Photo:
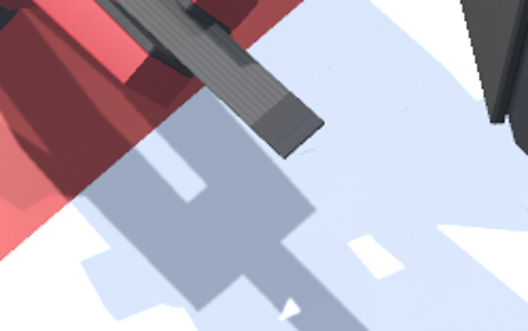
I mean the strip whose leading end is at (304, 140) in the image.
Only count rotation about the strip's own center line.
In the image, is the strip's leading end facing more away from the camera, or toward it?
toward
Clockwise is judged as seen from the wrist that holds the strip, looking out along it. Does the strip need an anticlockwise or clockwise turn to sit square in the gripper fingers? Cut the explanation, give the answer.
clockwise
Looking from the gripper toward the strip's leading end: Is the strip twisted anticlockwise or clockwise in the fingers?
anticlockwise
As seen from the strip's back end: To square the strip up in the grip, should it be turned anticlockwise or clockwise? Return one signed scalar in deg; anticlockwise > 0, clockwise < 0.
-20
